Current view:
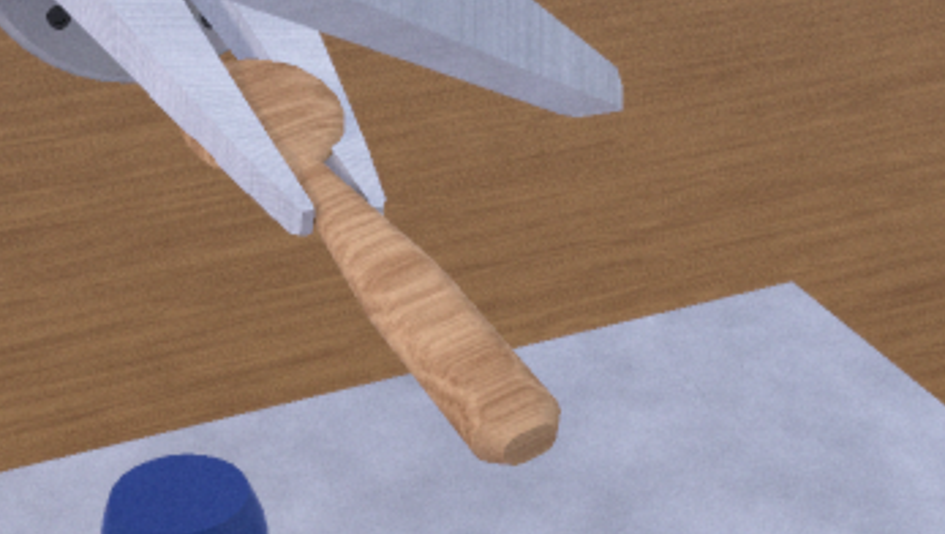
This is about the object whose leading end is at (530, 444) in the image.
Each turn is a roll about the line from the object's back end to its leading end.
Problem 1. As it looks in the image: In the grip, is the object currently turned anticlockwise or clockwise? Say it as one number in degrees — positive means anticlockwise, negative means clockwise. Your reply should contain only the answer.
20
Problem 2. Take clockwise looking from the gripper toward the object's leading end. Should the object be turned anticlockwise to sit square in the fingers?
yes
